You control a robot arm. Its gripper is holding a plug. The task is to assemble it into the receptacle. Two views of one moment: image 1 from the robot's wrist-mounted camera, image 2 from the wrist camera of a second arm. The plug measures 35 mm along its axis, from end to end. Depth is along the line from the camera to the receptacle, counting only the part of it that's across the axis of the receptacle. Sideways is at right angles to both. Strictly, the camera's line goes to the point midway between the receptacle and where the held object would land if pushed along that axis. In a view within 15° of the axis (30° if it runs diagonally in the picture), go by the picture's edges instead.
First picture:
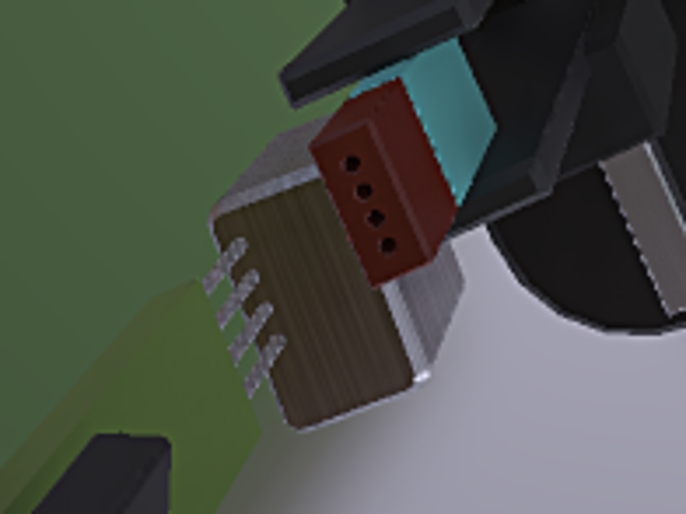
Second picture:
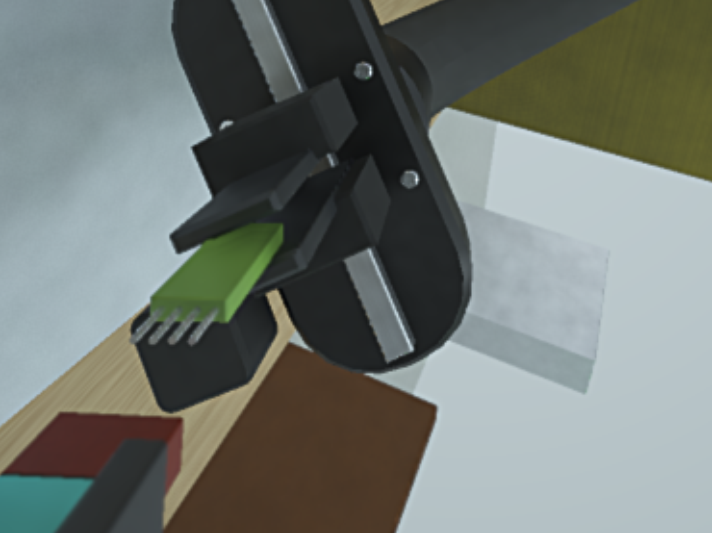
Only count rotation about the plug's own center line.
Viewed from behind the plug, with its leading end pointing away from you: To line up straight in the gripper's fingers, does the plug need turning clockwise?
Yes
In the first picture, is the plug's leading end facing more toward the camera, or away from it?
Away
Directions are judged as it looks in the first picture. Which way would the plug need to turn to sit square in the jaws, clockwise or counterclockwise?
Clockwise
